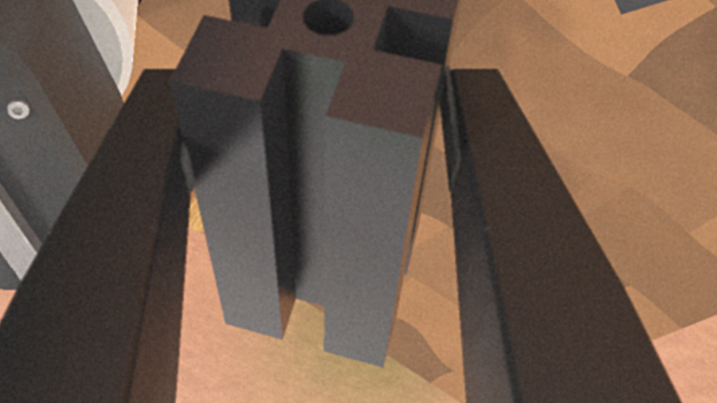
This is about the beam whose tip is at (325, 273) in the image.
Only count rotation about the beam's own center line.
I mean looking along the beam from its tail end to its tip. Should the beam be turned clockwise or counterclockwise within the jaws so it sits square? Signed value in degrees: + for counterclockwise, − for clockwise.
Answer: 16

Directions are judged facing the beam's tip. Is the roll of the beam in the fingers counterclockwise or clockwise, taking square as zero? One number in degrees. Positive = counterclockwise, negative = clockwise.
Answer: 16

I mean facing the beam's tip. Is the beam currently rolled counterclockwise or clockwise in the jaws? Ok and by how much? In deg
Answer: counterclockwise, 16°

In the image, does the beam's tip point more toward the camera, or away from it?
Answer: away
